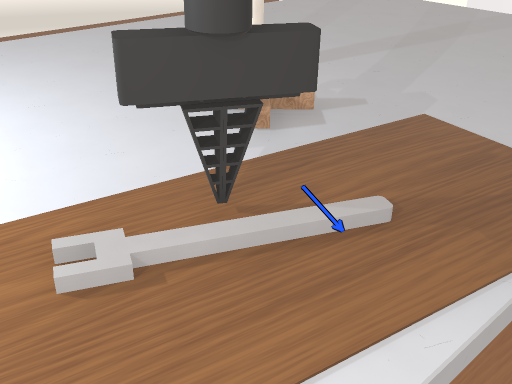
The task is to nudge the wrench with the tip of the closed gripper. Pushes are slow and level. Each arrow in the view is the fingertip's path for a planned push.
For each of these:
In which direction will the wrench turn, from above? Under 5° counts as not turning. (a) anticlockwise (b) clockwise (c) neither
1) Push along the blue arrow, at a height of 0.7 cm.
b
